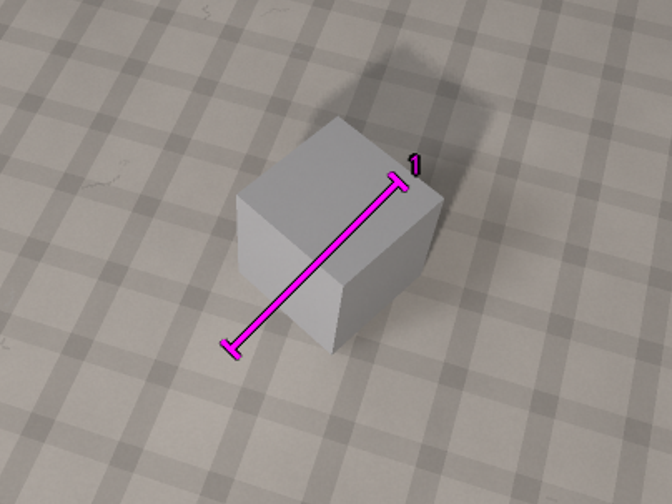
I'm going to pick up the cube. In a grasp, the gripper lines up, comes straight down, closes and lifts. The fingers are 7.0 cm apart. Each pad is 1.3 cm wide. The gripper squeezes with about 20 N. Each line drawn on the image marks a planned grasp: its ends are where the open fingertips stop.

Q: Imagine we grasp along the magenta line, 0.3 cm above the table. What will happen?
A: It's held firmly, and lifts cleanly.
